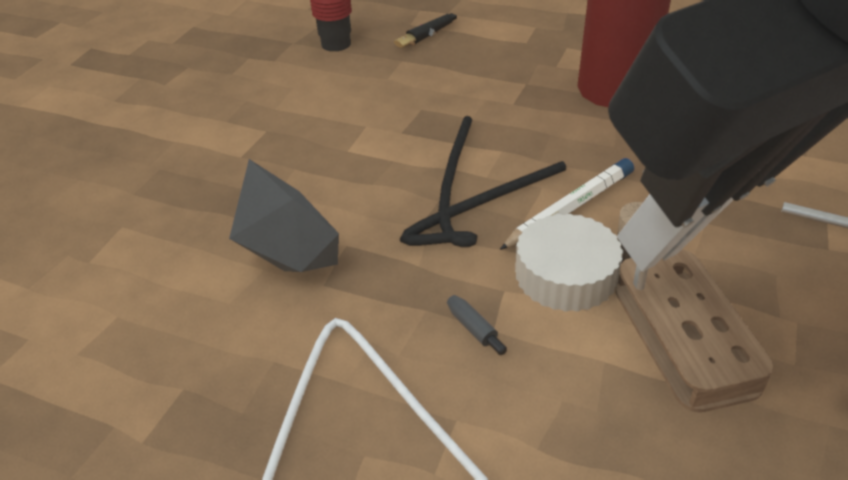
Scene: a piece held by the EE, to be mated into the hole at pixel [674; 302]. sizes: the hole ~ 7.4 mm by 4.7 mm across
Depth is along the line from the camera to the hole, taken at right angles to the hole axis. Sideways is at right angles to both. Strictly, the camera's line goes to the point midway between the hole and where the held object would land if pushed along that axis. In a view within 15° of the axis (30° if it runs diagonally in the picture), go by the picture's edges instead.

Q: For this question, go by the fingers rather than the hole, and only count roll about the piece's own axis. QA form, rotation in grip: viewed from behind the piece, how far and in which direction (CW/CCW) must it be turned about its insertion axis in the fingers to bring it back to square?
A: 20° CCW
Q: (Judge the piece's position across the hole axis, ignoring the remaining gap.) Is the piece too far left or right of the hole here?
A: left
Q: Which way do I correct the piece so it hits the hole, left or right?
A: right
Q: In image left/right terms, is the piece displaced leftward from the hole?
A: Yes
